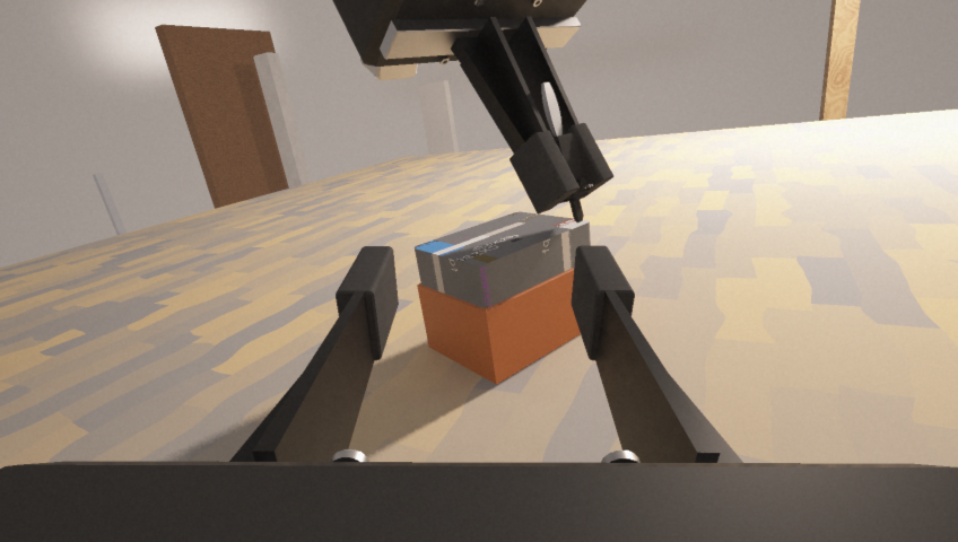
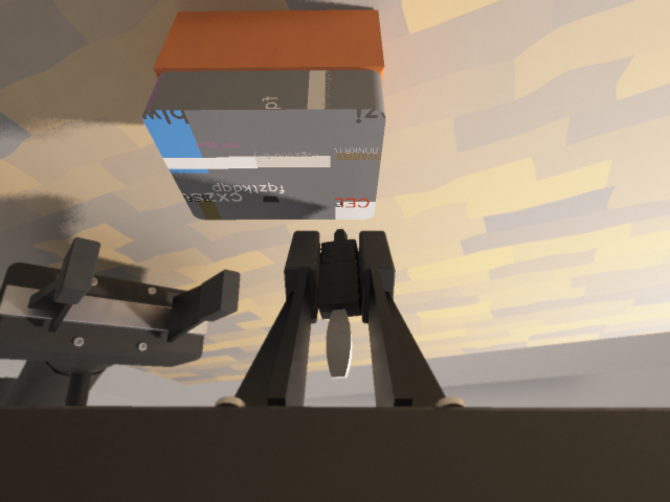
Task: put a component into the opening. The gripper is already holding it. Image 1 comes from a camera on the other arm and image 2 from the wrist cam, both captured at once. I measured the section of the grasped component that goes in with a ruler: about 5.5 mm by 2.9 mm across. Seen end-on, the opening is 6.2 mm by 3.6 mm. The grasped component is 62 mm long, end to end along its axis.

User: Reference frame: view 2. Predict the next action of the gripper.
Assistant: Tilt the component's back end 12 degrees away from the camera, pivoting on its leading end. Turn it 10 degrees clockwise, as seen from its back end. Move the component 0.0272 m left and 0.0127 m towards the camera. Then slide it straight in.
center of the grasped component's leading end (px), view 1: (579, 222)
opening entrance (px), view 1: (515, 239)
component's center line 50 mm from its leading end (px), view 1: (552, 111)
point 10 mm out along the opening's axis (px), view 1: (513, 218)
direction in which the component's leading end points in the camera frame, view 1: [0.27, 0.95, 0.17]
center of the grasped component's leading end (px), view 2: (340, 230)
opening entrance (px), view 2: (270, 199)
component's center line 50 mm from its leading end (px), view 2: (339, 340)
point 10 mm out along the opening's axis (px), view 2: (267, 220)
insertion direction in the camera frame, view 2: [0.00, -0.85, 0.53]
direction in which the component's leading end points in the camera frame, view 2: [0.02, -0.71, 0.70]
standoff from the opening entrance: 0.0031 m
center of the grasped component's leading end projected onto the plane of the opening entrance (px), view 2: (340, 224)
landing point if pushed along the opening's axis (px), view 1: (579, 228)
